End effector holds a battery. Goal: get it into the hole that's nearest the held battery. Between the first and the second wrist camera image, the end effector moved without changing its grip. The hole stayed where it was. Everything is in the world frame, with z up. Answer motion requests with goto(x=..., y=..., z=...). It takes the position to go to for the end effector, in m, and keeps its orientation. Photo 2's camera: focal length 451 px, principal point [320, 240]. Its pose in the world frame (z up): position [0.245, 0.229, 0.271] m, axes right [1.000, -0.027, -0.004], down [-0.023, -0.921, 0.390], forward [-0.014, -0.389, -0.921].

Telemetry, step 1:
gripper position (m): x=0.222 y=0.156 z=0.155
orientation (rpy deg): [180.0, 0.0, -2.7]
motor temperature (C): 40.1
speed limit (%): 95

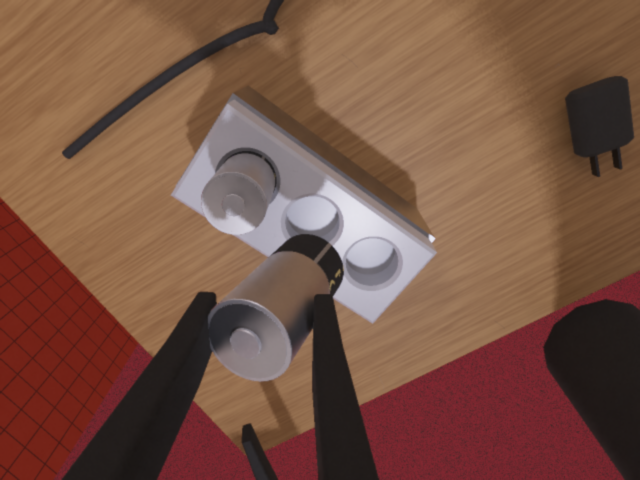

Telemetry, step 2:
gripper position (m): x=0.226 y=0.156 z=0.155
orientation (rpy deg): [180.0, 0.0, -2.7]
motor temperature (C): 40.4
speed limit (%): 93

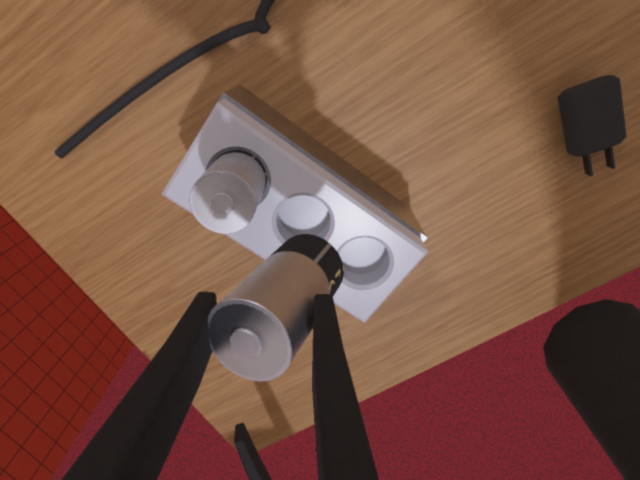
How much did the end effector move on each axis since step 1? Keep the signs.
x=0.004 y=0.000 z=0.000
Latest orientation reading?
[180.0, 0.0, -2.7]
